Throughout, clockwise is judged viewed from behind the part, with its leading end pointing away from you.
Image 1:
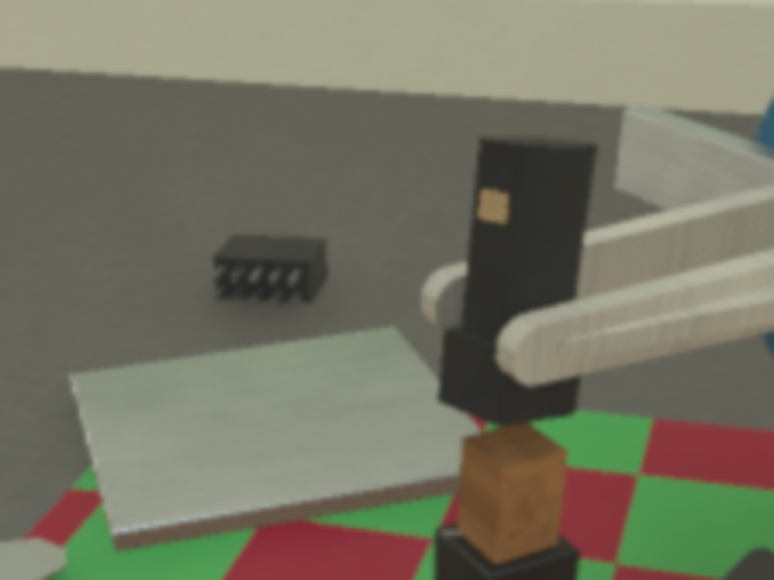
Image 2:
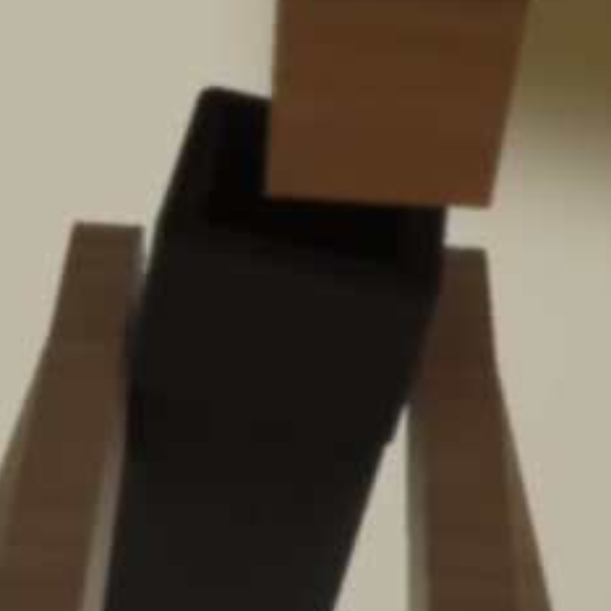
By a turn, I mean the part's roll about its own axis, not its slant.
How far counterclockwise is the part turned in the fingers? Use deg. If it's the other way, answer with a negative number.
6

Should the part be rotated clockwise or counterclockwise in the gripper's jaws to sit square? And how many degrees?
clockwise, 6 degrees
